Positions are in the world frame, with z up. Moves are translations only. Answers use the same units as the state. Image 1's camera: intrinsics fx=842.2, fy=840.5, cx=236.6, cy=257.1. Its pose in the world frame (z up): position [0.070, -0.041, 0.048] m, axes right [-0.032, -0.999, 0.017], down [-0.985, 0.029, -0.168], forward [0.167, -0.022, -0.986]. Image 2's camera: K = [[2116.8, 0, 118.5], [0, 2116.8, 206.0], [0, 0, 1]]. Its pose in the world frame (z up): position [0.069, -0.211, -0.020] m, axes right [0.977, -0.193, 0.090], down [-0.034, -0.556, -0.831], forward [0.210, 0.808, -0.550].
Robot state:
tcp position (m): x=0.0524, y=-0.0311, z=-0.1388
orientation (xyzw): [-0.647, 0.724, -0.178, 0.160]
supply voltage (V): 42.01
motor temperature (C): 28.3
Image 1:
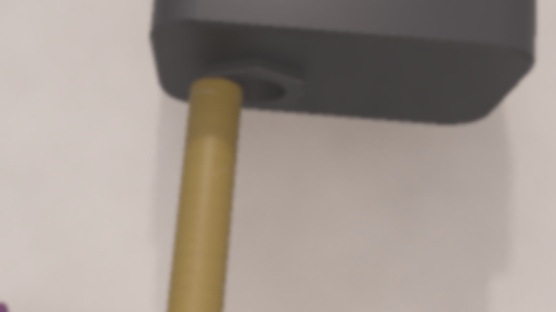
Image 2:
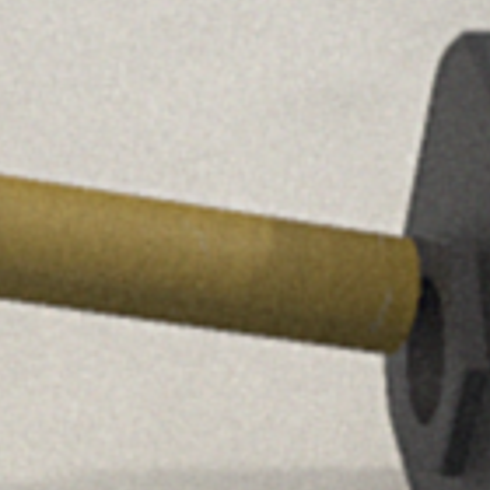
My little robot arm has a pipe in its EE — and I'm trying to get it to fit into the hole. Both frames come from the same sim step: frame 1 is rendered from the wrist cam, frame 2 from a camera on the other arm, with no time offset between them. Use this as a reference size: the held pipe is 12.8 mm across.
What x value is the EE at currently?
0.0524
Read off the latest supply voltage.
42.01 V
